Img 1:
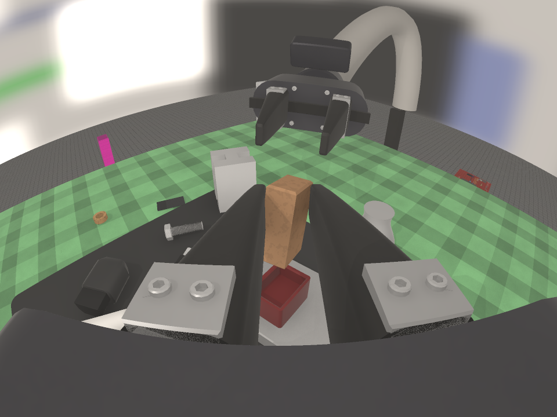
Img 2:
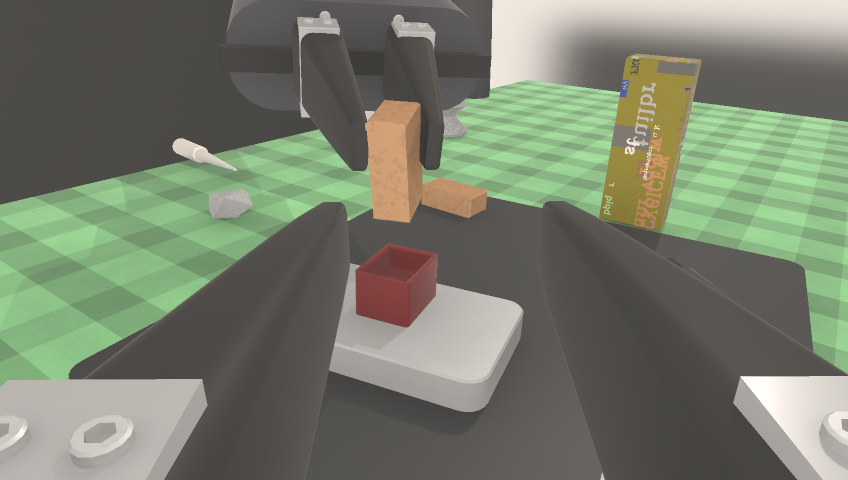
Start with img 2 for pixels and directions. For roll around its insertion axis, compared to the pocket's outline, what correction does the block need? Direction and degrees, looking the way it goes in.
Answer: Clockwise 10°

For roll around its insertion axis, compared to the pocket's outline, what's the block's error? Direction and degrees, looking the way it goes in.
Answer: Counterclockwise 10°

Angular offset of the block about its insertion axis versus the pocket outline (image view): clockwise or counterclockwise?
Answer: counterclockwise

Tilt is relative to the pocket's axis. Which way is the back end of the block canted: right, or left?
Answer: It's canted left.

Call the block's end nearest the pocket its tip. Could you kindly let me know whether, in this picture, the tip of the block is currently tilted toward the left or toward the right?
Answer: The tip is tilted toward the right.

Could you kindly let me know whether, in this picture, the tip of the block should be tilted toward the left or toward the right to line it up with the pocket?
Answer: The tip should be tilted toward the left.

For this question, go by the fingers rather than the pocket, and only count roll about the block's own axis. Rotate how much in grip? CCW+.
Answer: +26°

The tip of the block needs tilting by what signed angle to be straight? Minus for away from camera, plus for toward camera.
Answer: +11°
